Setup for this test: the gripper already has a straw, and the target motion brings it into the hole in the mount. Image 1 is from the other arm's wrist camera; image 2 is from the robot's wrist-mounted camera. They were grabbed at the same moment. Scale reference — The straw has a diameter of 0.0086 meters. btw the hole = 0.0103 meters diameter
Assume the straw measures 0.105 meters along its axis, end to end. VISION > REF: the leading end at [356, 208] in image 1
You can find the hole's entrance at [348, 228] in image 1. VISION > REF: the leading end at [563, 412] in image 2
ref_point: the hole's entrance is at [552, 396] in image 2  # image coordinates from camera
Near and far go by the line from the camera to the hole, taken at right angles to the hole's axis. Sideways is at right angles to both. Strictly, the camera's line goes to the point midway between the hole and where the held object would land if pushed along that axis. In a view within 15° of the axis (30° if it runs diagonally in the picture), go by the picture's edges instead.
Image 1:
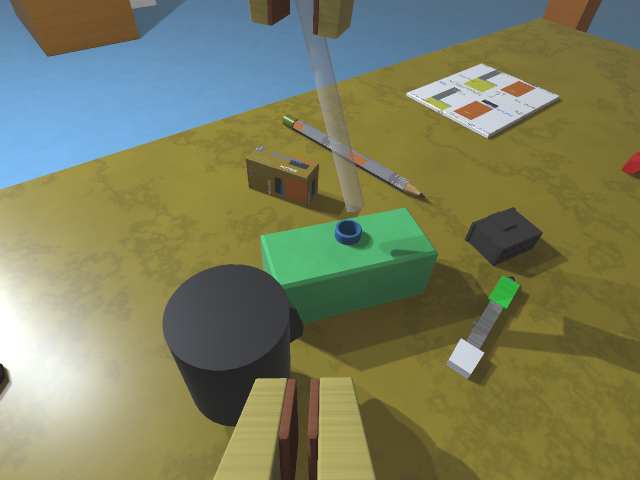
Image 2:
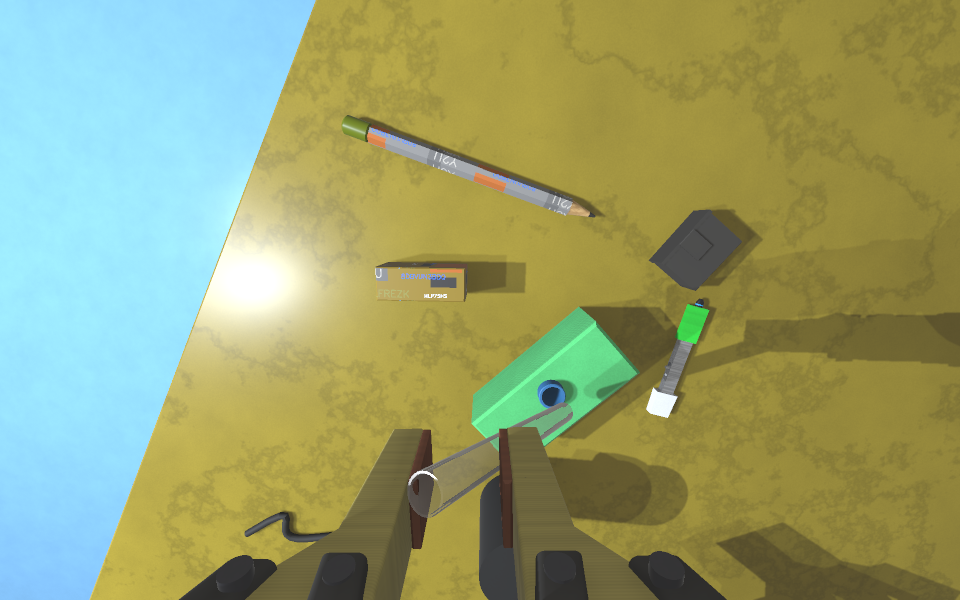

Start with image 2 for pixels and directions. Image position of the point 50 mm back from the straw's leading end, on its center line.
[523, 435]
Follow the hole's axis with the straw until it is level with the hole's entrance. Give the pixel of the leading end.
[557, 398]
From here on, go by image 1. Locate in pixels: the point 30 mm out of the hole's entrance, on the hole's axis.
[355, 179]
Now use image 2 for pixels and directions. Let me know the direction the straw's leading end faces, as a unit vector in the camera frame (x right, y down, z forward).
[0.46, 0.12, 0.88]
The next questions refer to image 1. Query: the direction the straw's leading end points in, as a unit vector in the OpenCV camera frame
[0.25, 0.92, 0.31]
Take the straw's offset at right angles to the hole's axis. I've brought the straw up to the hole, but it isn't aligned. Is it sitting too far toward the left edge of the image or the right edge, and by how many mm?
The right edge, 2.2 mm
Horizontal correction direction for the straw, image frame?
left
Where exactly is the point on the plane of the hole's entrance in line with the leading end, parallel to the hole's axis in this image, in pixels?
[352, 230]
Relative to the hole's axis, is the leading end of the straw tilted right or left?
Right
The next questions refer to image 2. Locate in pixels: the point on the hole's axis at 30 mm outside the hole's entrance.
[565, 430]
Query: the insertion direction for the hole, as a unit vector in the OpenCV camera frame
[0.01, -0.20, 0.98]
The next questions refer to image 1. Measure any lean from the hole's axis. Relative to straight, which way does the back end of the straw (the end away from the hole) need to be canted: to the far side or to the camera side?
Camera side
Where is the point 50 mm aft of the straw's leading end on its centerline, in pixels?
[329, 98]
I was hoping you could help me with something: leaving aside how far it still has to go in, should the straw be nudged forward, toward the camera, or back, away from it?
back
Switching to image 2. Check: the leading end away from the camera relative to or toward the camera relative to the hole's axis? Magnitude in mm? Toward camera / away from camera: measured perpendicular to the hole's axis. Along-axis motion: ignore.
Away, 1.4 mm
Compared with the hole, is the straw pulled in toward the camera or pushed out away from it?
Pushed out
